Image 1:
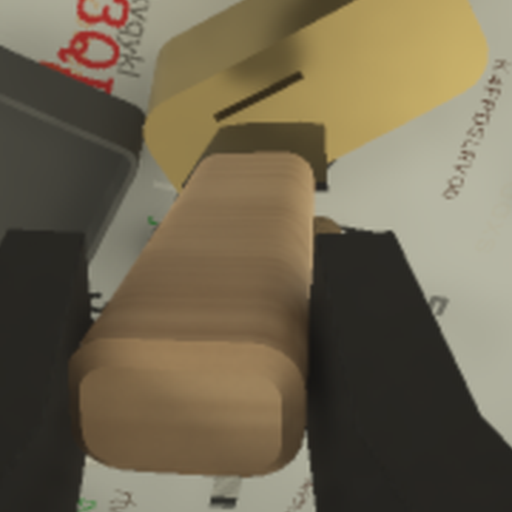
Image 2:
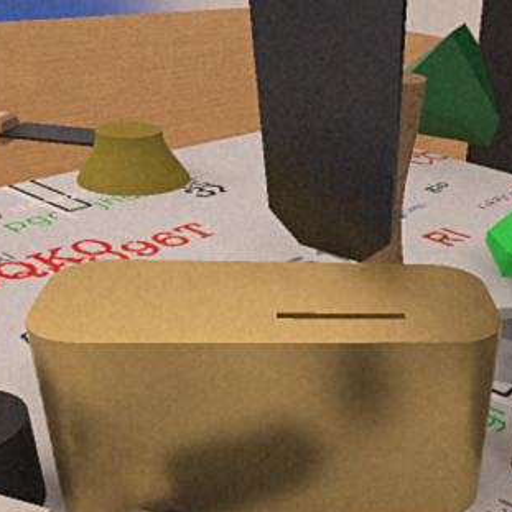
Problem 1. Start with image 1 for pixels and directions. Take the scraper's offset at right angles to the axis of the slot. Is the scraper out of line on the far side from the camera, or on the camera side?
On the far side from the camera, 2 mm.
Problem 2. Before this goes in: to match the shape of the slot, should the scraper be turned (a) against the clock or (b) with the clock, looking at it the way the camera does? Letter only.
a
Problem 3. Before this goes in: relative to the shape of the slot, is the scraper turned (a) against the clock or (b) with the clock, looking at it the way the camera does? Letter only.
b
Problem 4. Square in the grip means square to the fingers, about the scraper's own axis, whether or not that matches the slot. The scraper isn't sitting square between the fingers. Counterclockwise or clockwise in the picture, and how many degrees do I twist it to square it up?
Clockwise, 2°
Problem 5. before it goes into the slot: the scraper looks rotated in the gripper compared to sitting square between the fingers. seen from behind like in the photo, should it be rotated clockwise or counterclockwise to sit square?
clockwise
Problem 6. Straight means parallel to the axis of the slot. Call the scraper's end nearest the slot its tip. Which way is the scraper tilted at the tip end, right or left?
Right
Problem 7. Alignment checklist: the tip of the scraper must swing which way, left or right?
left
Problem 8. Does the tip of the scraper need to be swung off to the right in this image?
No.
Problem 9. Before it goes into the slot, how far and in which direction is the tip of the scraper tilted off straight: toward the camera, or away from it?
18° away from the camera
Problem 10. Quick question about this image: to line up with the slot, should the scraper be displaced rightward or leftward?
It should be displaced leftward.
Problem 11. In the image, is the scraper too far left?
No
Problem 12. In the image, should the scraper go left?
Yes
